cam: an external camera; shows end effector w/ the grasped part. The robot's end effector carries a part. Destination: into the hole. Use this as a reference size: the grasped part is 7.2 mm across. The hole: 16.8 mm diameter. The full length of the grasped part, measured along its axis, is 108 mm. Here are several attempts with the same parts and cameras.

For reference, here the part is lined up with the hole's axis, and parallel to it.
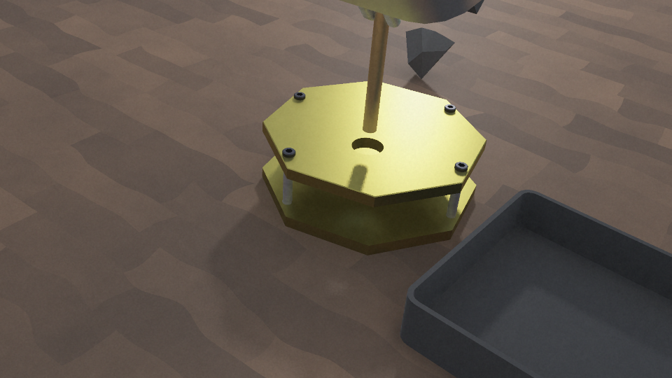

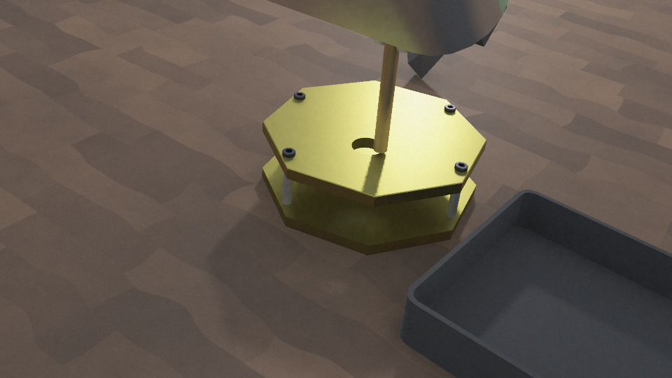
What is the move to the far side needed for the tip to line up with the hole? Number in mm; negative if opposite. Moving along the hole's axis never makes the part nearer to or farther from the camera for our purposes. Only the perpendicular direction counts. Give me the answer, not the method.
4
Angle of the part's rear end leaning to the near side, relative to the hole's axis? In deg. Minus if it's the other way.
3.5
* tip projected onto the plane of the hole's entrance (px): (379,151)
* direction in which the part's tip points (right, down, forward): [-0.05, 0.77, 0.63]

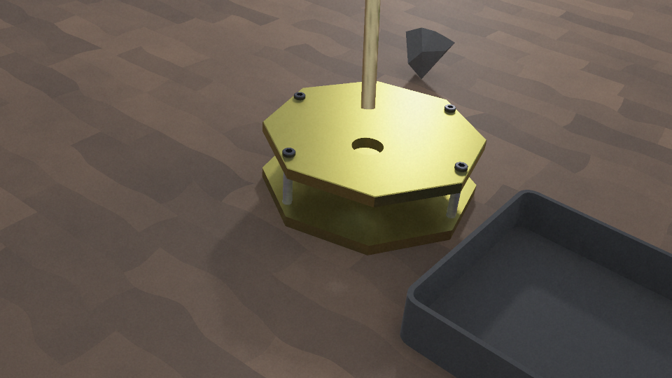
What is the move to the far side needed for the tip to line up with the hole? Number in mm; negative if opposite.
0
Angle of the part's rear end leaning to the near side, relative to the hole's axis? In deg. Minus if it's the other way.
-16.0
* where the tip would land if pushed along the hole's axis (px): (363,146)
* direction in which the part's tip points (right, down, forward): [-0.03, 0.94, 0.33]
